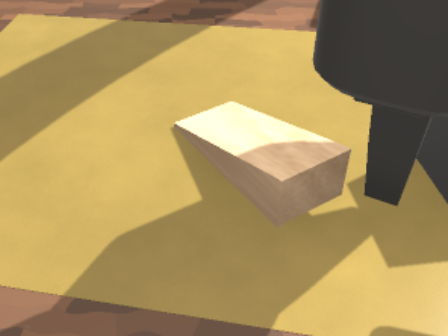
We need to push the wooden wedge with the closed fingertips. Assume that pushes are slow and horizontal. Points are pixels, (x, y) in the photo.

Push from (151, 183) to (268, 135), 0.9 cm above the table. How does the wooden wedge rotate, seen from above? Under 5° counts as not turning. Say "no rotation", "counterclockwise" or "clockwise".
clockwise
